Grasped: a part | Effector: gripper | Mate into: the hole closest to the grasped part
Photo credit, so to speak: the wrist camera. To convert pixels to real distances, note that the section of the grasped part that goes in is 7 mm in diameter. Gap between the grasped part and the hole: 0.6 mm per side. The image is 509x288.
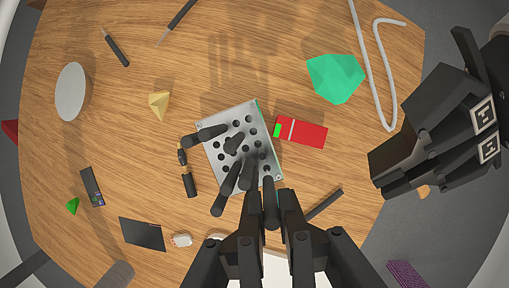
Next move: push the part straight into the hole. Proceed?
Yes. It's lined up and straight, so slide it straight in.
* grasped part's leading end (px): [266, 170]
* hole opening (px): [266, 168]
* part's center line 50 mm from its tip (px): [268, 187]
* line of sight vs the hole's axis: 15°
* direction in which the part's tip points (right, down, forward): [0.03, -0.14, 0.99]
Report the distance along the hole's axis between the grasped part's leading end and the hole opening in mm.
Unclear from this far: probably 1 to 23 mm. A closer look would settle it.
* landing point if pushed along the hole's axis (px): [266, 168]
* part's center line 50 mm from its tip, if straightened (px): [268, 187]
